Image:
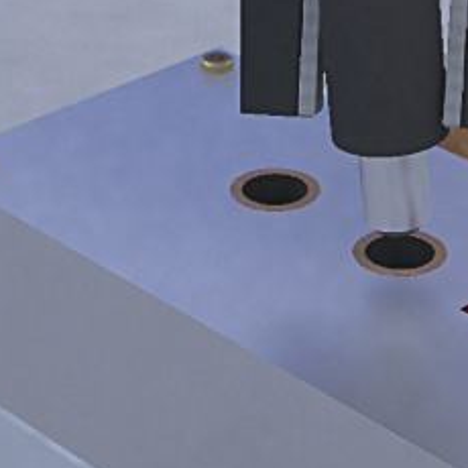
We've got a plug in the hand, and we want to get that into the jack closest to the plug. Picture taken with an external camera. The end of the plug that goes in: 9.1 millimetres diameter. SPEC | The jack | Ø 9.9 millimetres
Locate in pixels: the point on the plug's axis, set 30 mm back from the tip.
(381, 22)
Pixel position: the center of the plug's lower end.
(398, 226)
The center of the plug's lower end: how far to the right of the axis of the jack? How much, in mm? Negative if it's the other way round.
0
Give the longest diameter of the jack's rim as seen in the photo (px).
70 px
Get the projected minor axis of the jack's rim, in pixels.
35 px
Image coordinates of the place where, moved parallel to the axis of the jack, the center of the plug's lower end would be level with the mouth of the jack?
(396, 263)
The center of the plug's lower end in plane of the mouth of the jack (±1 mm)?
No
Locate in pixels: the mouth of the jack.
(399, 252)
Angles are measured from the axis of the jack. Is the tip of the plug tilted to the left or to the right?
The tip is tilted to the right.
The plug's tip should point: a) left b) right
a
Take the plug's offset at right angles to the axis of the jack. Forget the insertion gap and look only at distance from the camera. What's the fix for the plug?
Move it away from the camera.
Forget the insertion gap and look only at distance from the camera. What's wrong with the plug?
Too close to the camera.
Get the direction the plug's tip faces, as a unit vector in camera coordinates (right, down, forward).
[0.08, 0.90, 0.43]
